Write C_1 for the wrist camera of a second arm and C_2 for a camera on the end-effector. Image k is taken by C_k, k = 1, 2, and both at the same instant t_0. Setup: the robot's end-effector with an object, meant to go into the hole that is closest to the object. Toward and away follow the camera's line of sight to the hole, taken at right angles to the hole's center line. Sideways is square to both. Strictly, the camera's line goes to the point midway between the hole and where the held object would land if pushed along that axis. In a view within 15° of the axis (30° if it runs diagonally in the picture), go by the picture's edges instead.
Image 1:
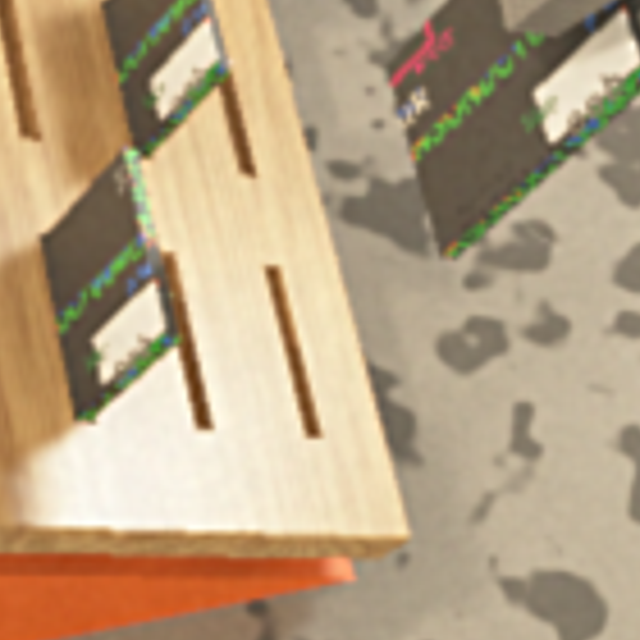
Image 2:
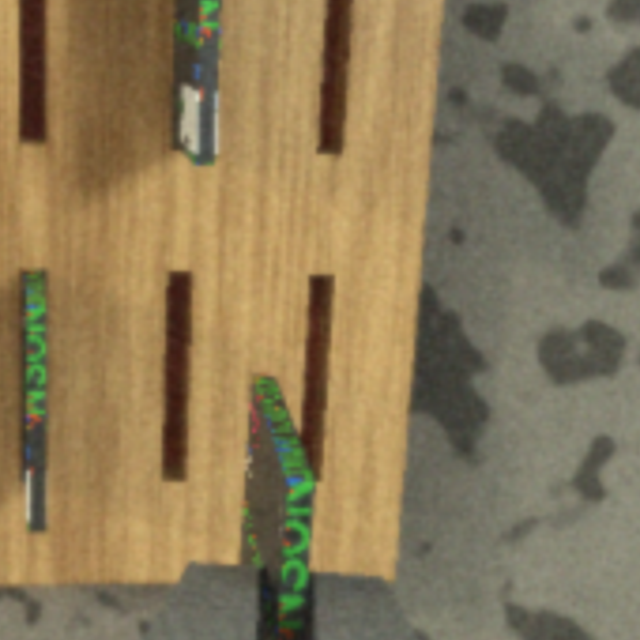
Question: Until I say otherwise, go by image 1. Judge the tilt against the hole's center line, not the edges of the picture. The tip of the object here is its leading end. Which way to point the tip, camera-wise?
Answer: Toward the camera.
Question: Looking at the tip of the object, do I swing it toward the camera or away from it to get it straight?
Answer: Toward
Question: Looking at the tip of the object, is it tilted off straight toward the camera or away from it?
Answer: Away
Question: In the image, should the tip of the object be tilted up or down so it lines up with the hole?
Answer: up
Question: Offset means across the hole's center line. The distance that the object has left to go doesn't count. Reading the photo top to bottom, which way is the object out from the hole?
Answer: Toward the bottom
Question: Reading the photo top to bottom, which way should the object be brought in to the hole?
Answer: Toward the top
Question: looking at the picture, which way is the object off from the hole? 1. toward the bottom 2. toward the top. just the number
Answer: 1
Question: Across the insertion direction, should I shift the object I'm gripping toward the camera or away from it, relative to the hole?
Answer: I should shift it toward the camera.
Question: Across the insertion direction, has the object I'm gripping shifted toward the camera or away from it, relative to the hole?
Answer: It has shifted away from the camera.
